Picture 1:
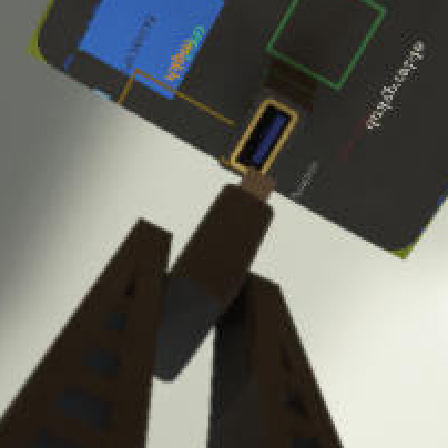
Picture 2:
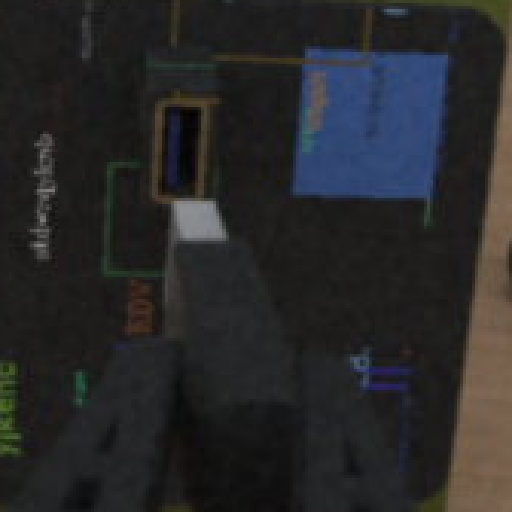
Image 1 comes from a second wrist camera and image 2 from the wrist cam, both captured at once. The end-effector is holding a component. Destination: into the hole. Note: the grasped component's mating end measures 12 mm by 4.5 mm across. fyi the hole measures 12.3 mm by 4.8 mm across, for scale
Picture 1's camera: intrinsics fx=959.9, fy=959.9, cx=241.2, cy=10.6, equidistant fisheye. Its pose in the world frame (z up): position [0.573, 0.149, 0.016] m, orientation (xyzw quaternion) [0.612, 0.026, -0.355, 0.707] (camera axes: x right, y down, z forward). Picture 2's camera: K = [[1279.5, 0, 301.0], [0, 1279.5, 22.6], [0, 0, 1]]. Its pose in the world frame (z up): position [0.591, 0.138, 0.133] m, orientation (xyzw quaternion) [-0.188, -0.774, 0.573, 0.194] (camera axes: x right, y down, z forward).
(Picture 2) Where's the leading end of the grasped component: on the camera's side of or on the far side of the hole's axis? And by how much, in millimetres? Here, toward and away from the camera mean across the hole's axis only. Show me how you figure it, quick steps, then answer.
Picture 2: tip at (188,252), hole at (180,152)
Picture 1: tip at (243,206), hole at (263,139)
Let g be the gap along the axis, d the offset away from picture 2's camera, and s the offset to the right in picture 2
s ≈ 0.0 mm
In picture 2 it looks 10.5 mm out along the axis: 0.37 g + 0.93 d = 10.5
In picture 1 it looks 10.0 mm out along the axis: 0.36 g - 0.93 d - 0.08 s = 10.0
Solving: g = 28.1 mm, d = 0.1 mm
So: far side, 0.1 mm
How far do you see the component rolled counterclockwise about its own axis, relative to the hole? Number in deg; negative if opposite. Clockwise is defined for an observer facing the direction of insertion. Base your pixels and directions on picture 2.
-1
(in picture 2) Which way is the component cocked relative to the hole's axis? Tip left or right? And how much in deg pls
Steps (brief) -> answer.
Tip at (188,252)
30 mm back along its center line: (234,417)
If it were straight, that would be at (203,416)
The difference has a component of 31.4 px right
At about 12.19 px/mm, that's 31.4 / 12.19 = 2.6 mm
Its tail end leans asin(2.6 / 30) = 5° that way, so its tip points left
So: left, 5°
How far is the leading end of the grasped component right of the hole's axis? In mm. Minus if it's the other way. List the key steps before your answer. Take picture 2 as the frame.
Tip at (188,252), hole at (180,152)
Gap along the axis ≈ 28.1 mm
Pushed straight in, it lands at (180,152)
Its miss has a component of 0.0 px left
Scale that way ≈ 8.01 px/mm
Offset = 0.0 / 8.01 = 0.0 mm
So: 0.0
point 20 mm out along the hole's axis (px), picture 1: (249,184)
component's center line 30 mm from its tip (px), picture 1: (190,299)
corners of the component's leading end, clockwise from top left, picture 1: (250,164), (277,181), (236,245), (209,229)
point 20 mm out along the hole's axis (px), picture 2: (186,219)
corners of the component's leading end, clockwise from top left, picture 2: (171,199), (215,200), (205,303), (163,304)
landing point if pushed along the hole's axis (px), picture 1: (263,138)
